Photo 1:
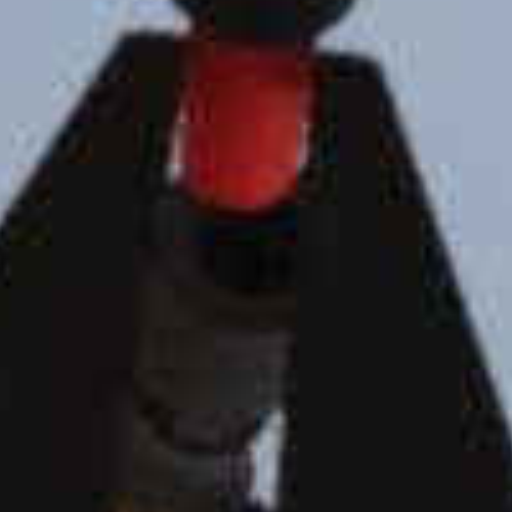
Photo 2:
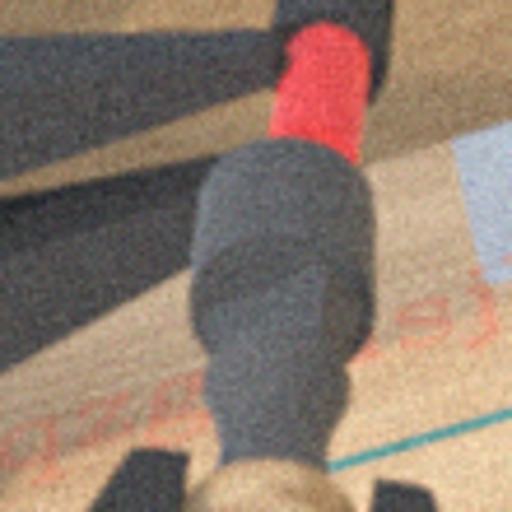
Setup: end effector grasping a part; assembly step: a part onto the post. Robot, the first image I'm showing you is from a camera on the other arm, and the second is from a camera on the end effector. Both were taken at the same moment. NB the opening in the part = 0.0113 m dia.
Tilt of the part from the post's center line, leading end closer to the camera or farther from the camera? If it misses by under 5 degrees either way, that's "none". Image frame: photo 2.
none
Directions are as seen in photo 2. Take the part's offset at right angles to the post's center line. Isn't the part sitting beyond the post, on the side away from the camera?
No
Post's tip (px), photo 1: (239, 156)
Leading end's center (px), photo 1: (252, 239)
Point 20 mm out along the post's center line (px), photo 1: (225, 272)
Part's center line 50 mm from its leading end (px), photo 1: (182, 467)
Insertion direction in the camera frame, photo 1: [0.14, -0.63, -0.77]
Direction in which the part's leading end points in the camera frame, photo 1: [0.22, -0.60, -0.77]
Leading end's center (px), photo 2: (288, 209)
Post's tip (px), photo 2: (310, 166)
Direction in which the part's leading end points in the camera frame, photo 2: [-0.02, -0.60, 0.80]
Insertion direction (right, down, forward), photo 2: [0.03, -0.54, 0.84]
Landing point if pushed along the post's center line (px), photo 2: (297, 153)
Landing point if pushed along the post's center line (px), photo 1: (262, 164)
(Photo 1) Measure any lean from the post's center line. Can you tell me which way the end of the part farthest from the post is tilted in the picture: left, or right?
Left
